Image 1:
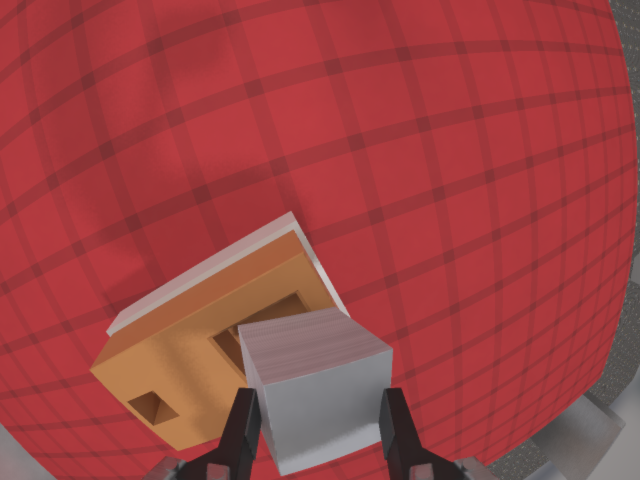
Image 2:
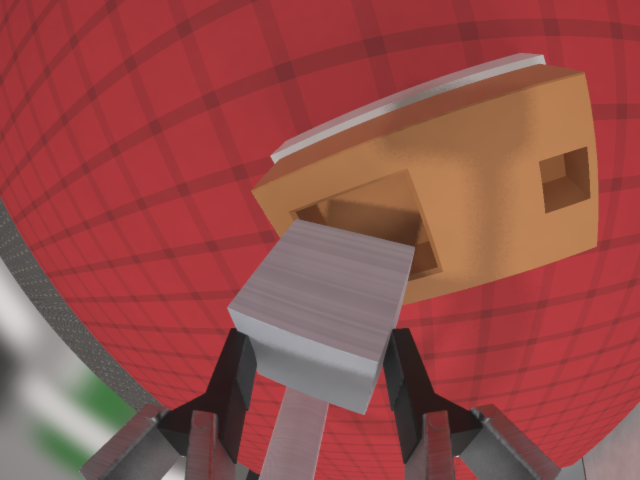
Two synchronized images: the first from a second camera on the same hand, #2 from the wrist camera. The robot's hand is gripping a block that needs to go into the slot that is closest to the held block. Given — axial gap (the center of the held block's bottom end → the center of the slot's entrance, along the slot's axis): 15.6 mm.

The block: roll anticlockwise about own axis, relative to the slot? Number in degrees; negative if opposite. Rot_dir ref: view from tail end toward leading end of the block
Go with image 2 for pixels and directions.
-27
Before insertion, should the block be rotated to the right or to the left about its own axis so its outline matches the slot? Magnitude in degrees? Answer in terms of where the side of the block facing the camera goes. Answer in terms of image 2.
Left, 27 degrees
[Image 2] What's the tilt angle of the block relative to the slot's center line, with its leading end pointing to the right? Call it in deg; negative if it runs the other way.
12
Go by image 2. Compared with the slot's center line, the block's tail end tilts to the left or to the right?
Left
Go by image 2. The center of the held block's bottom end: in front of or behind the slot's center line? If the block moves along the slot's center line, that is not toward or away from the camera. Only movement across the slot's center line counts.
Behind
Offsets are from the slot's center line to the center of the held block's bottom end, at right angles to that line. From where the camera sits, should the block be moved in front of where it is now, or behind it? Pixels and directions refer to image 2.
in front
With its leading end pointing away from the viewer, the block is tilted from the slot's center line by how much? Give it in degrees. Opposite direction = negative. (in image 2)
-7
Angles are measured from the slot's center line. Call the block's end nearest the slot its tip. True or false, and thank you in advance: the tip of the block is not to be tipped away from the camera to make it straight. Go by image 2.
False
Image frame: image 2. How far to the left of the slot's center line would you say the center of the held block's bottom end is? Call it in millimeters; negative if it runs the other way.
5.9
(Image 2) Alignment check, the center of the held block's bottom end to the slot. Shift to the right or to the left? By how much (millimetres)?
Right, 5.9 mm
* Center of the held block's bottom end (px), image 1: [292, 359]
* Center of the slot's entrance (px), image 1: [278, 352]
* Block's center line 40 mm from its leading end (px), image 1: [326, 407]
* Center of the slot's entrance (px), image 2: [369, 242]
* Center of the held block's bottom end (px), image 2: [351, 274]
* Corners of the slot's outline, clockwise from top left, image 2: [294, 214], [404, 174], [438, 269], [341, 294]
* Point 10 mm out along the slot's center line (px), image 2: [368, 256]
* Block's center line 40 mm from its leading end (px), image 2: [312, 352]
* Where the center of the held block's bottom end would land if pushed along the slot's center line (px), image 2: [355, 253]
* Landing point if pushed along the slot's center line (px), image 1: [288, 341]
